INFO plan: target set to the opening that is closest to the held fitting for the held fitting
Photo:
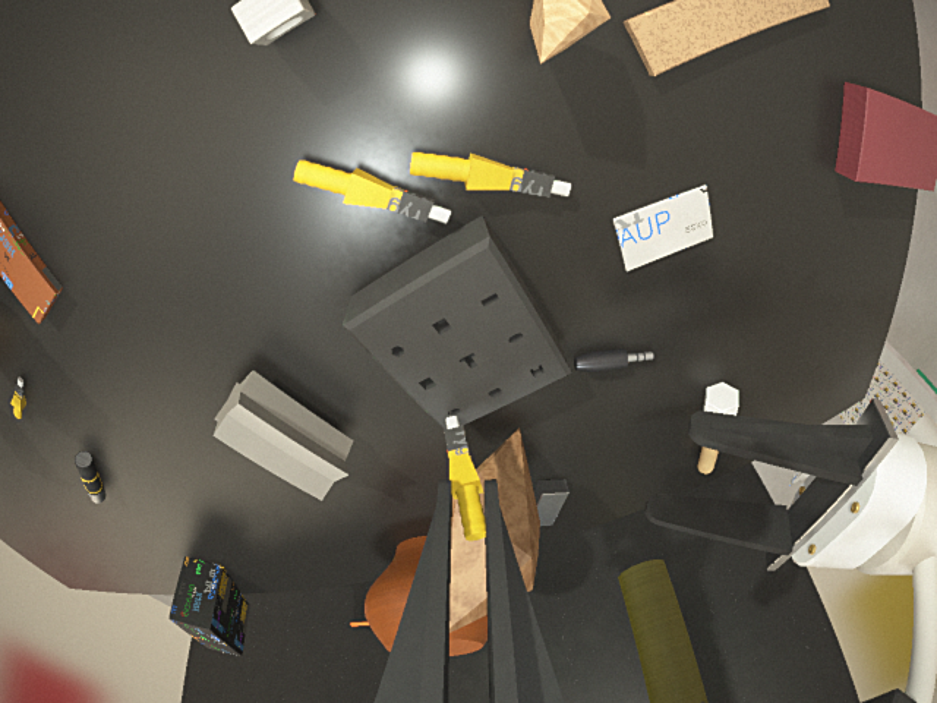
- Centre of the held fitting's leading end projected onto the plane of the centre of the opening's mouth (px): [451, 413]

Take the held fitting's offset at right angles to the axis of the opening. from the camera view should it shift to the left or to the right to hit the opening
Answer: to the right

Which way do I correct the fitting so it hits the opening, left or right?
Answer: right
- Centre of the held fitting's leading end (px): [451, 418]
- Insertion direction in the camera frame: [-0.08, -0.61, 0.79]
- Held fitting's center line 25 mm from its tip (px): [462, 470]

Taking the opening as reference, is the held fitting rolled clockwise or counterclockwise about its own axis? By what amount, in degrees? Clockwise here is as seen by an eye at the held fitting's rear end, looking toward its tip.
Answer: Hard to tell from this view: probably between 56.0 degrees clockwise and 14.0 degrees clockwise. I'd look again from closer, or from another side.
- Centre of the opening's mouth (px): [454, 412]

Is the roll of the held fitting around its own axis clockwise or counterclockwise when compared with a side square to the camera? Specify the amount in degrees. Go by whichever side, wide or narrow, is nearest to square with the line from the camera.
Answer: Can't tell exactly from this view: somewhere between 9.0 degrees clockwise and 33.0 degrees counterclockwise. A closer look or another angle would help.
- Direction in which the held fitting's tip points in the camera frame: [-0.17, -0.59, 0.79]

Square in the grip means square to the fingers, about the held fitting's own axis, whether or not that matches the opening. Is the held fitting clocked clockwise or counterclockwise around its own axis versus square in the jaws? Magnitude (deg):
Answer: Can't tell exactly from this view: somewhere between 14.0 degrees clockwise and 28.0 degrees counterclockwise. I'd look again from closer, or from another side.
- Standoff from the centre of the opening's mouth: 3 mm
